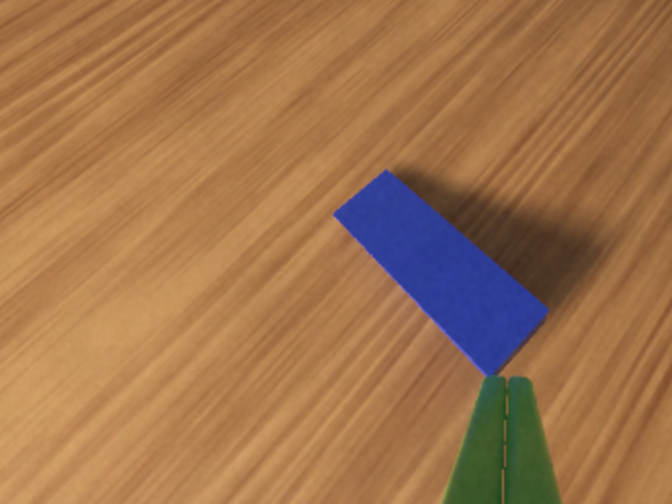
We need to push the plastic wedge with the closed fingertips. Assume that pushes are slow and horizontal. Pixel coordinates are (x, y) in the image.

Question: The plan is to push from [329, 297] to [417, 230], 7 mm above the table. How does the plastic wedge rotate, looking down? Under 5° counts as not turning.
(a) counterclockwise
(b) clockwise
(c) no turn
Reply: b
